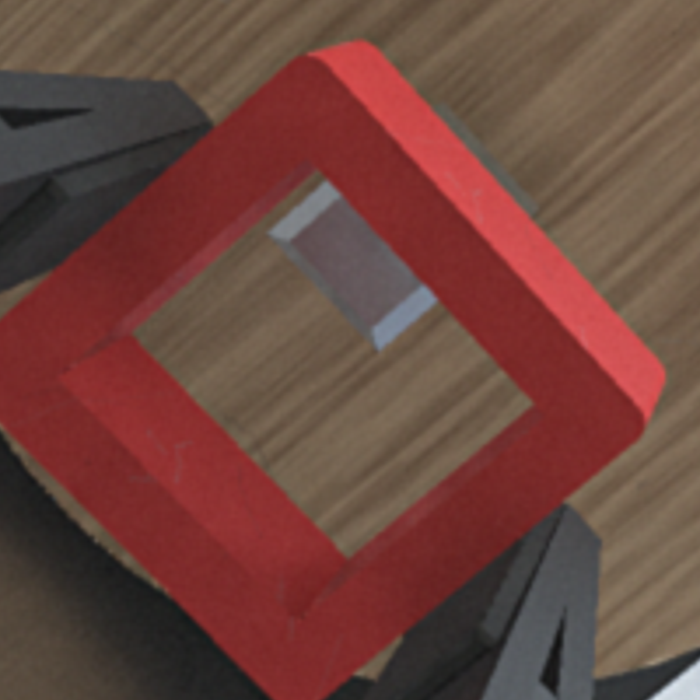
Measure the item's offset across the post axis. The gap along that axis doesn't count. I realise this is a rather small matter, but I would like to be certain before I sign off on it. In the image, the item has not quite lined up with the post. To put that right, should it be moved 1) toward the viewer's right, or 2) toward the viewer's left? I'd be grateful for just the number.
2

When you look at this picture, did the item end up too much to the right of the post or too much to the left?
right

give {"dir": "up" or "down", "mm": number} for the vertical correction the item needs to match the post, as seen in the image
{"dir": "up", "mm": 6}

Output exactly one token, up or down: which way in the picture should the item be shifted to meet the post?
up
